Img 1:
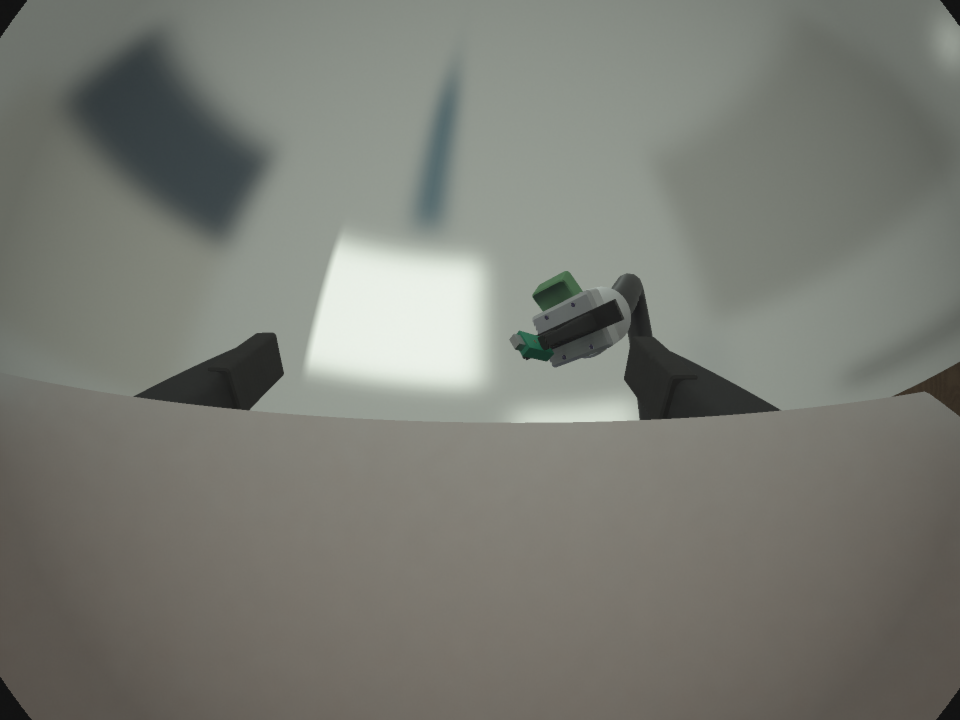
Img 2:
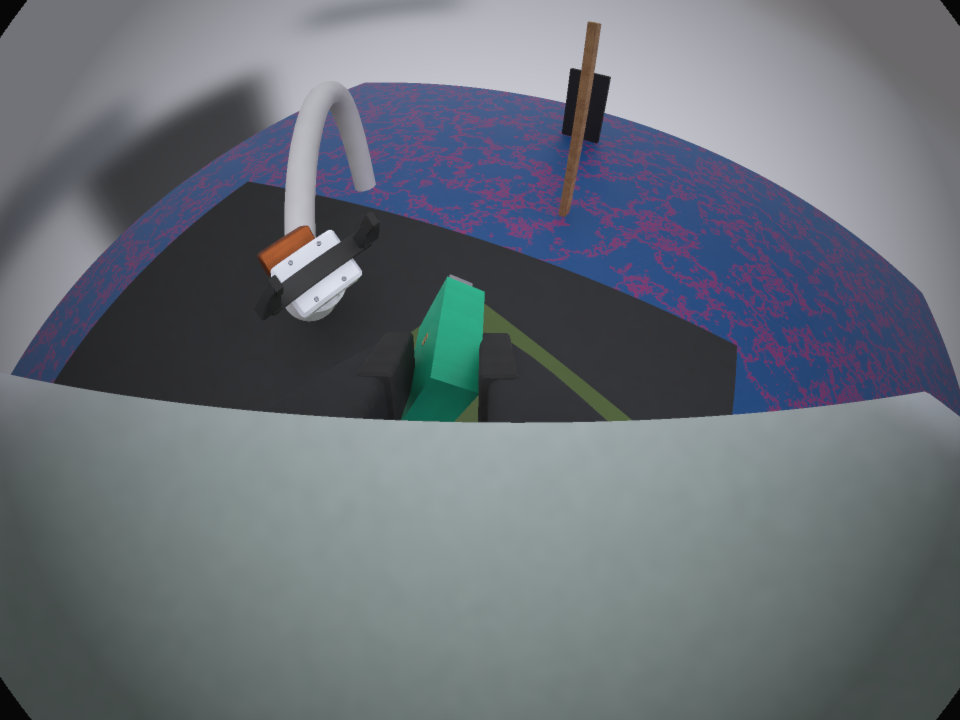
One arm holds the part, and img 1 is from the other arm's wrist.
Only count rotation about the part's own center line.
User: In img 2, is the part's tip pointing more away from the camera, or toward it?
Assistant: away

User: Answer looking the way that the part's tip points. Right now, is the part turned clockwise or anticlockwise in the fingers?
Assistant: clockwise

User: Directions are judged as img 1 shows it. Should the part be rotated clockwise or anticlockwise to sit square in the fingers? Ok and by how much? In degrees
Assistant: clockwise, 26.3°
